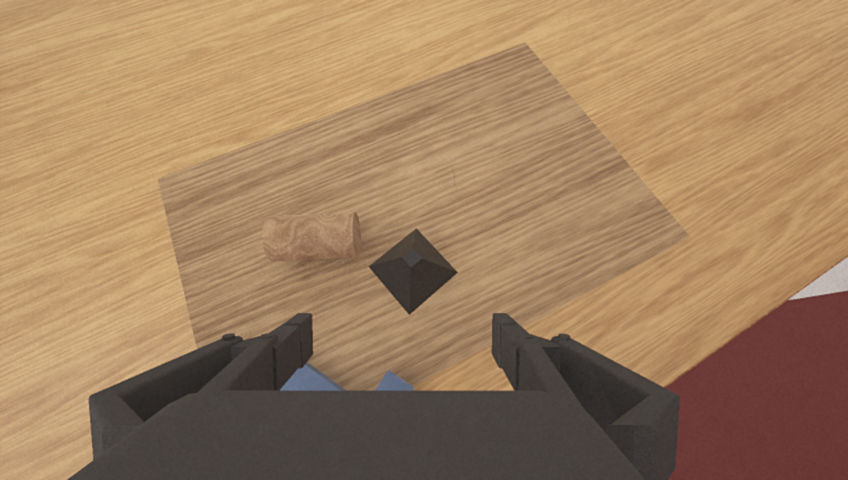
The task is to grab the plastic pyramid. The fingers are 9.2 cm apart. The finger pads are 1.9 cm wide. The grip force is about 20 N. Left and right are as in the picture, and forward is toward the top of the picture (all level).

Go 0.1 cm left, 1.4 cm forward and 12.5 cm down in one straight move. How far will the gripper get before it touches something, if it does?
About 11.5 cm
